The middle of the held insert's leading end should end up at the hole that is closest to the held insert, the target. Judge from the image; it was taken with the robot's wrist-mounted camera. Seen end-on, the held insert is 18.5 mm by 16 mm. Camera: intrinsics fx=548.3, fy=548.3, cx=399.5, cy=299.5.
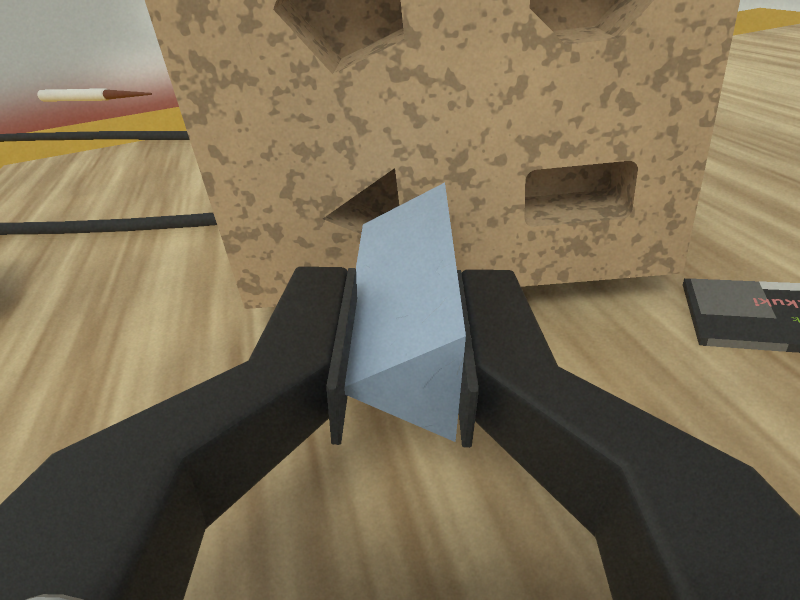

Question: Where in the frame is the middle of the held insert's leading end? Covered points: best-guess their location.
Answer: (415, 225)
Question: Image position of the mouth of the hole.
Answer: (373, 214)
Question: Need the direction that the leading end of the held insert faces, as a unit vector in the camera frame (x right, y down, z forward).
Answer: [0.02, -0.56, 0.83]
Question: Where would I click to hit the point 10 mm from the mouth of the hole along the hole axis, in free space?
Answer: (371, 235)
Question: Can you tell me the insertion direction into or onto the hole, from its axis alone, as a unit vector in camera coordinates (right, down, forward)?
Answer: [0.02, -0.56, 0.83]
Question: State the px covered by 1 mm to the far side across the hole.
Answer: 4.3
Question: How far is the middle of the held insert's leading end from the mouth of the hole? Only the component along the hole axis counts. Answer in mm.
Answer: 8 mm
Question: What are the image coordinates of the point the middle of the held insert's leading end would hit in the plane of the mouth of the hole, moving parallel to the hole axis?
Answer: (415, 209)
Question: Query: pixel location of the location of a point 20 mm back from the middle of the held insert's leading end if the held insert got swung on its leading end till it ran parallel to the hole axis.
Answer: (416, 277)
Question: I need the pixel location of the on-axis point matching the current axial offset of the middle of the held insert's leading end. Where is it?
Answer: (371, 230)
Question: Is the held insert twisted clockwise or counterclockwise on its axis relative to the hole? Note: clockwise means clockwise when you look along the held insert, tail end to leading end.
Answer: clockwise
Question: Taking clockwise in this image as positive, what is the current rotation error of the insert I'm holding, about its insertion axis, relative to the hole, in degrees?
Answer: +7°
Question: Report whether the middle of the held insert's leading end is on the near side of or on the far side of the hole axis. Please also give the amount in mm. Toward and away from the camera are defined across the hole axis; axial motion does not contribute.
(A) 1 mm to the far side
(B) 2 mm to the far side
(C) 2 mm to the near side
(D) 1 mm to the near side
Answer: C
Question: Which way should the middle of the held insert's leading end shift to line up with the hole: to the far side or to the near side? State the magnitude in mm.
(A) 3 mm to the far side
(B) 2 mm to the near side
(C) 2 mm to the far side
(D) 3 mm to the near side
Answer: C
